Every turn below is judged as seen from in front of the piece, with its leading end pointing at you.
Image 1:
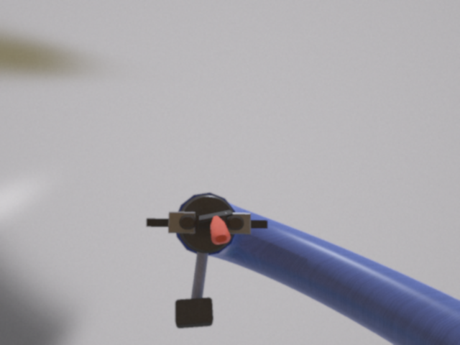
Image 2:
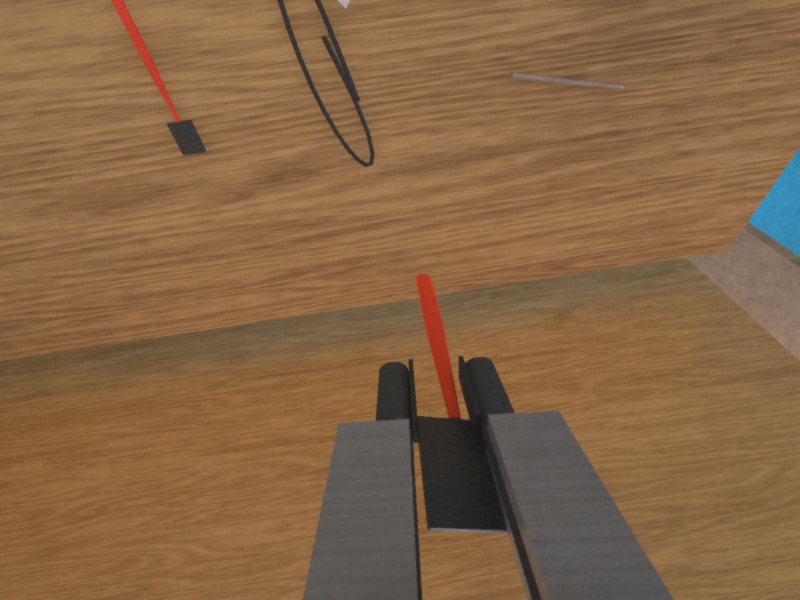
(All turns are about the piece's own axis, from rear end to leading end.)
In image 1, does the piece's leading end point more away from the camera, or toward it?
Toward
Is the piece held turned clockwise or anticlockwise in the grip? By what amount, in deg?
Anticlockwise, 12 degrees
